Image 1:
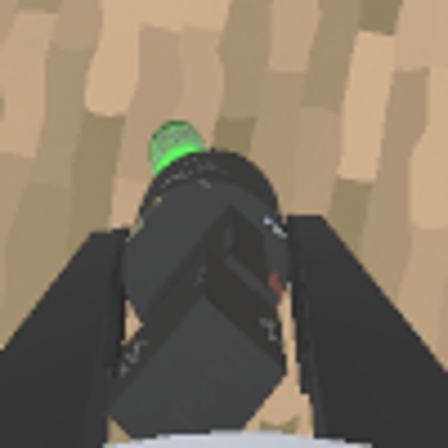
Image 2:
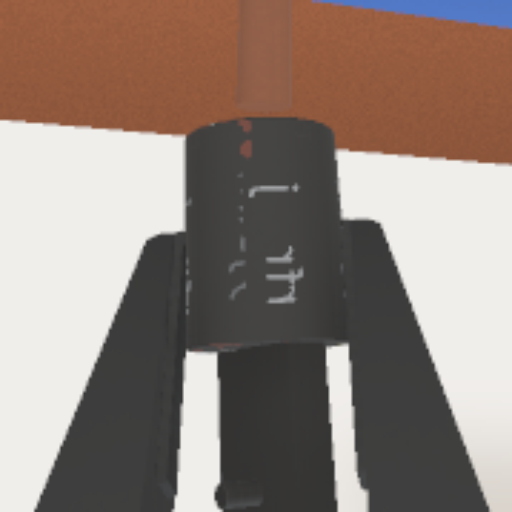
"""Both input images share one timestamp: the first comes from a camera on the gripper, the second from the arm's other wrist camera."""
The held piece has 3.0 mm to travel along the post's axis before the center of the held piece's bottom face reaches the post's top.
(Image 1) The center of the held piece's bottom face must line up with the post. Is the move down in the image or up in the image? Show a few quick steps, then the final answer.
Leading end at [209, 222], post at [203, 230]
Gap along the axis ≈ 3.0 mm
Pushed straight on, it lands at [208, 218]
Its miss has a component of 12.2 px up in the image
Scale that way ≈ 8.76 px/mm
Offset = 12.2 / 8.76 = 1.4 mm
=> Down
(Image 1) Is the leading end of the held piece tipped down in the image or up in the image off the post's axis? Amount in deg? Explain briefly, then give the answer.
Leading end at [209, 222]
50 mm back along its center line: [200, 356]
If it were straight, that would be at [244, 315]
The difference has a component of 39.9 px down in the image
At about 13.47 px/mm, that's 39.9 / 13.47 = 3.0 mm
Its tail end leans asin(3.0 / 50) = 3° that way, so its leading end points up in the image
=> Up, 3 degrees
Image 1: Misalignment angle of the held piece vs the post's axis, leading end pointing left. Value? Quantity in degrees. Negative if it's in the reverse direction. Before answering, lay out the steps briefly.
Leading end at [209, 222]
50 mm back along its center line: [200, 356]
If it were straight, that would be at [244, 315]
The difference has a component of 43.8 px left
At about 12.55 px/mm, that's 43.8 / 12.55 = 3.5 mm
Its tail end leans asin(3.5 / 50) = 4° that way, so its leading end points right
=> -4
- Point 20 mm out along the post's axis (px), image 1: [213, 260]
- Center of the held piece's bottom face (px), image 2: [259, 136]
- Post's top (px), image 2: [263, 106]
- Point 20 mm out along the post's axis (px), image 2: [261, 303]
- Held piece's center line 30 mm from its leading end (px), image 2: [274, 450]
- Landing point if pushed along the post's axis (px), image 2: [259, 109]
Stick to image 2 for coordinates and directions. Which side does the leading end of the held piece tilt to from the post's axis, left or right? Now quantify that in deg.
Left, 4 degrees
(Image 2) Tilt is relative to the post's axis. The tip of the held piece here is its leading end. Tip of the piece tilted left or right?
Left
